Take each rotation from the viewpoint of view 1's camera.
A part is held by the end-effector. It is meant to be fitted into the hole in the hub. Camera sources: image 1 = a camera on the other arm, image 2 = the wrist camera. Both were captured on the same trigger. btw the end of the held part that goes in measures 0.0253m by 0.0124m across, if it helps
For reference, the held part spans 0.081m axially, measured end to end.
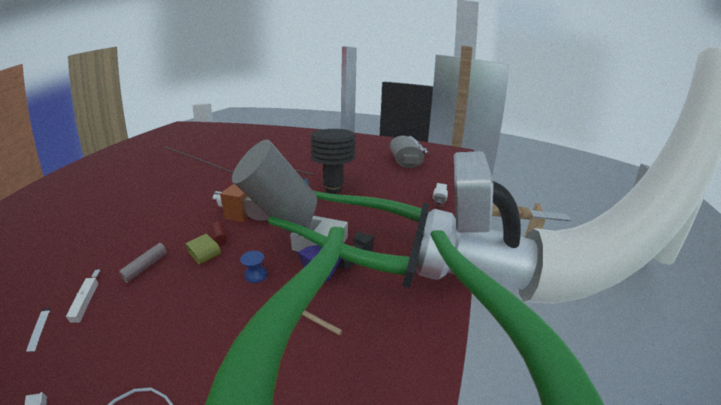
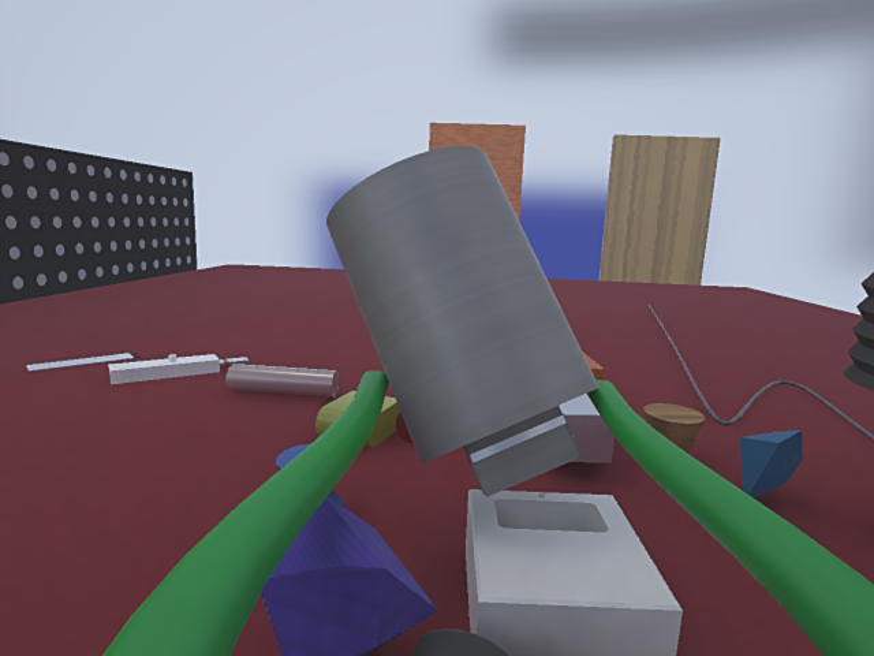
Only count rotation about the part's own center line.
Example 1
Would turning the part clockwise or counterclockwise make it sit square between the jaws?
counterclockwise
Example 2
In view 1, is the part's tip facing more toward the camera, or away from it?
away
